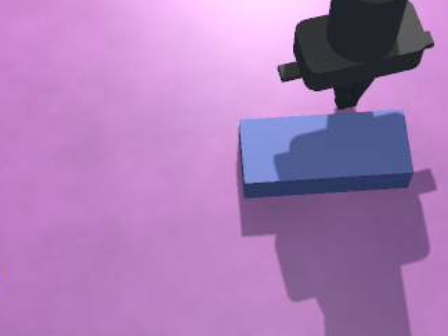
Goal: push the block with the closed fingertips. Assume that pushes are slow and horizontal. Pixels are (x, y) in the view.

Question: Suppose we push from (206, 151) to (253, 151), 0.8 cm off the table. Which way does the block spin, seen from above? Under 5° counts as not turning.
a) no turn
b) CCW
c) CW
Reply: a
